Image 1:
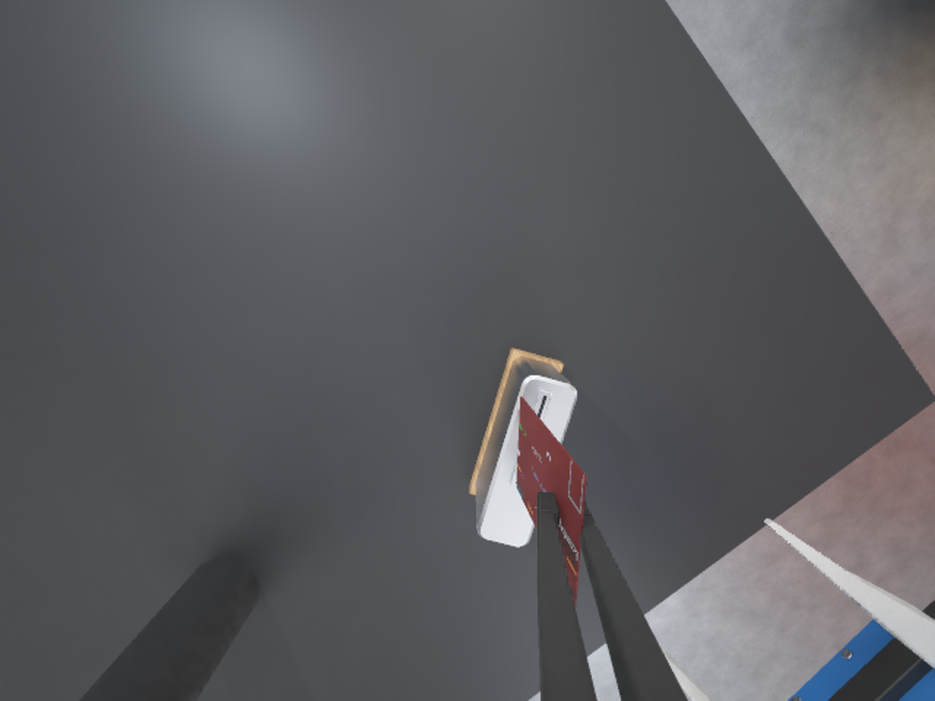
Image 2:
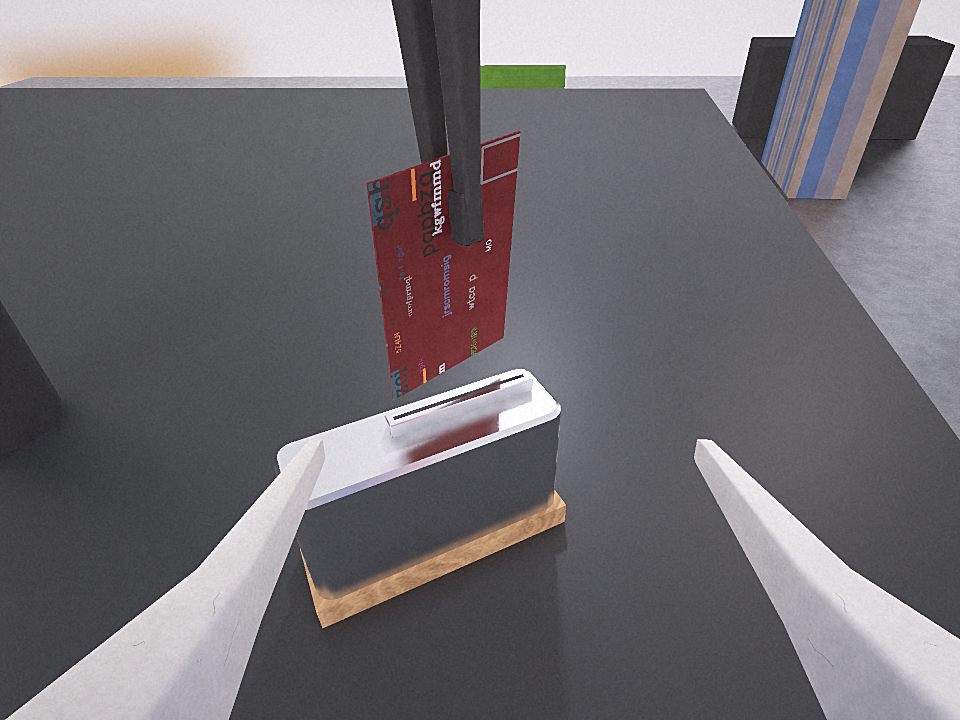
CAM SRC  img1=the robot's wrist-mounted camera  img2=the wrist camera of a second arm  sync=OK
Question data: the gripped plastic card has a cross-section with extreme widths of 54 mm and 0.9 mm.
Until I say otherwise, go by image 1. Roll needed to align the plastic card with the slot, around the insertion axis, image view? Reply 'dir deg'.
cw 15
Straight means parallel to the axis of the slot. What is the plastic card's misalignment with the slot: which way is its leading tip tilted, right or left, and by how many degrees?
Left, 7 degrees
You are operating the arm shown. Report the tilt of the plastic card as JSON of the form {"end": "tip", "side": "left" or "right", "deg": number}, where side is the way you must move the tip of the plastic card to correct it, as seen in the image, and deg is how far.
{"end": "tip", "side": "right", "deg": 7}
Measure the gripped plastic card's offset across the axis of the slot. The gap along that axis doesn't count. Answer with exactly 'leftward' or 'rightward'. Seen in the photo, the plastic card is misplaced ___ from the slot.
leftward
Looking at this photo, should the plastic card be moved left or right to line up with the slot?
It should be moved right.
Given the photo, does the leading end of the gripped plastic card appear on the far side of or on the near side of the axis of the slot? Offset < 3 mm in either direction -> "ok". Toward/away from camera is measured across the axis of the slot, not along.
Near side
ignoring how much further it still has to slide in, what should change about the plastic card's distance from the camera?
make it farther
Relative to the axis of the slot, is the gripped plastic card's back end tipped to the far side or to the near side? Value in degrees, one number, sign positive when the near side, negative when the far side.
-5
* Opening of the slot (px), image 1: (531, 440)
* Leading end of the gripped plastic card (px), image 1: (518, 442)
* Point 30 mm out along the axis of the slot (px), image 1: (539, 463)
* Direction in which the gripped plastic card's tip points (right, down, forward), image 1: [-0.16, -0.20, 0.97]
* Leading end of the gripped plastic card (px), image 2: (451, 367)
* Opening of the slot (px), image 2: (461, 396)
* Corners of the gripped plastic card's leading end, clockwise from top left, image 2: (395, 397), (499, 338), (501, 339), (397, 399)
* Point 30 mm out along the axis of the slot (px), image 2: (457, 332)
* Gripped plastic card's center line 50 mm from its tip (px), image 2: (450, 260)
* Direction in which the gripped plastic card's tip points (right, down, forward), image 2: [-0.03, 0.70, 0.71]
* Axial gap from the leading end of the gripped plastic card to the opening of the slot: 8.4 mm
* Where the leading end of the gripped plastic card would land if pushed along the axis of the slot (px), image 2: (452, 383)
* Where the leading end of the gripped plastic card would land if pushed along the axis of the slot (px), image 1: (517, 436)
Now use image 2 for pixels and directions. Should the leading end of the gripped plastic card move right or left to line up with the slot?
Right
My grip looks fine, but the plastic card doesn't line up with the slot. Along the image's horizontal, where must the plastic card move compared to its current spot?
To the right of it.
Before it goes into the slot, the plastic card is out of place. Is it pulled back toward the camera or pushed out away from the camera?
Pushed out
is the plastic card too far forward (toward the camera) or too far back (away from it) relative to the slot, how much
too far back, 7.9 mm
